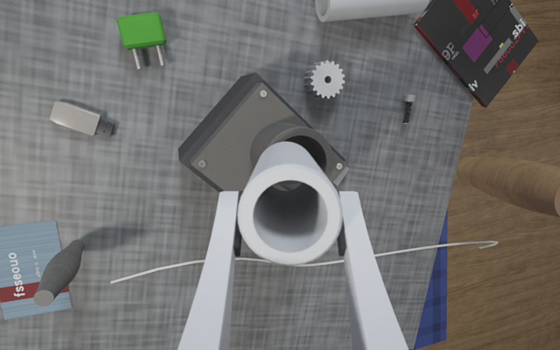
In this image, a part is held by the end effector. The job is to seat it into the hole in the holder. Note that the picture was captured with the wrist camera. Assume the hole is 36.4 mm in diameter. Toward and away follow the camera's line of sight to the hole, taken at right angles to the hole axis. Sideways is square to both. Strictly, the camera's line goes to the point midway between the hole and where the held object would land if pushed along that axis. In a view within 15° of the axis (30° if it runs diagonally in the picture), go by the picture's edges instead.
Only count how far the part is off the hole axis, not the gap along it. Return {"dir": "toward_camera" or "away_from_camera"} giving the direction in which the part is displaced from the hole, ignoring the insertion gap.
{"dir": "toward_camera"}

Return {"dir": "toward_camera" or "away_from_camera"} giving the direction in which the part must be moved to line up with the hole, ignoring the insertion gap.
{"dir": "away_from_camera"}

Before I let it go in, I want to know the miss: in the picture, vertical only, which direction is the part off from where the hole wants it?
Down

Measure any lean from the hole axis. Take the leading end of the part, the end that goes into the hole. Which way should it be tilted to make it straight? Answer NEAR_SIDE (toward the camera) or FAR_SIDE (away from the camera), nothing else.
NEAR_SIDE
